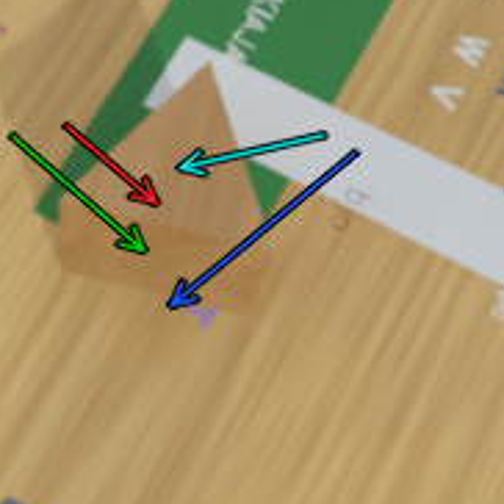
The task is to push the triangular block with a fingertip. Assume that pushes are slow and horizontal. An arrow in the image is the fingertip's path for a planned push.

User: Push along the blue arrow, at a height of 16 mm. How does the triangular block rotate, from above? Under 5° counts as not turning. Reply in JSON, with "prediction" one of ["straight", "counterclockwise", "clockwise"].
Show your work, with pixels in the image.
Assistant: The push goes from [355, 152] to [172, 304].
In the image, it goes mostly left.
The center of mass is at [174, 207]. Projected to the push's height, it's at [172, 215].
The push's line passes below the center of mass.
Pushing left, below the center of mass, turns it clockwise.
Answer: {"prediction": "clockwise"}
